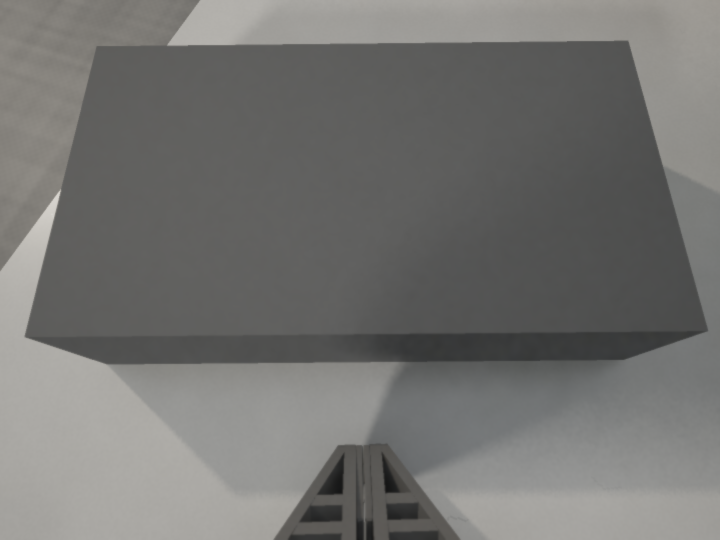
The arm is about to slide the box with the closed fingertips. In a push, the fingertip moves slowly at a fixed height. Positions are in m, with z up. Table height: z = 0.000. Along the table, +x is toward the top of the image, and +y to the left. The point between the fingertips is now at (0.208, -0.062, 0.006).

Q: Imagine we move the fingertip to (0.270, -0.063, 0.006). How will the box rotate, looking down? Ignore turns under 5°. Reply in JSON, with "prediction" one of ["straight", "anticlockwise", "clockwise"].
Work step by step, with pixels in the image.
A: The push goes from (363, 470) to (365, 206).
In the image, it goes mostly up.
The center of mass is at (363, 205). Projected to the push's height, it's at (363, 222).
The push's line passes through the center of mass.
Pushing up, through the center of mass, slides it with almost no turn.
Answer: {"prediction": "straight"}

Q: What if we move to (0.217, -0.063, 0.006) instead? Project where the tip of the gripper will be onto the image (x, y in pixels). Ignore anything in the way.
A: (367, 426)
